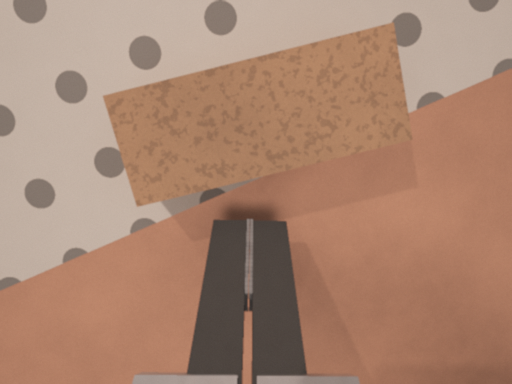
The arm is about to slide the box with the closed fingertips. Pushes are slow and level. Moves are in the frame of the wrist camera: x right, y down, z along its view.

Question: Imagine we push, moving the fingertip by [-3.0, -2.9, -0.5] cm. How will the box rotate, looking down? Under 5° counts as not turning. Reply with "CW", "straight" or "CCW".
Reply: CW
